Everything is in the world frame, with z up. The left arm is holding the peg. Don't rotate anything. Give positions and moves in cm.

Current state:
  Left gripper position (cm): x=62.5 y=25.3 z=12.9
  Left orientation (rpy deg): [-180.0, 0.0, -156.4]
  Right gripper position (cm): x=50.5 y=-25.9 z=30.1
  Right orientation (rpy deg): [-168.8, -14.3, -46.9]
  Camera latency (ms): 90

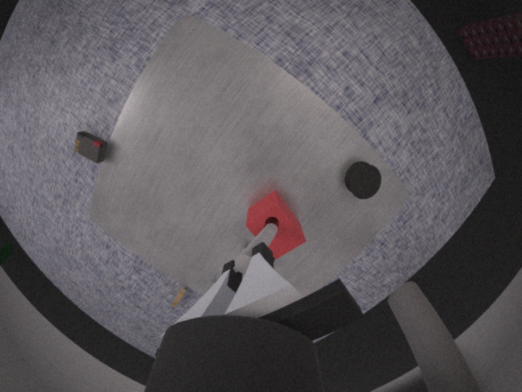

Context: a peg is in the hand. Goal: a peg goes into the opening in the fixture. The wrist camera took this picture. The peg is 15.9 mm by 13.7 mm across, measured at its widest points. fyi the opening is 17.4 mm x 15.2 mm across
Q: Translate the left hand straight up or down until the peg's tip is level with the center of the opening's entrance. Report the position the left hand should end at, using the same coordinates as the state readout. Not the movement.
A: x=62.5 y=25.3 z=12.5
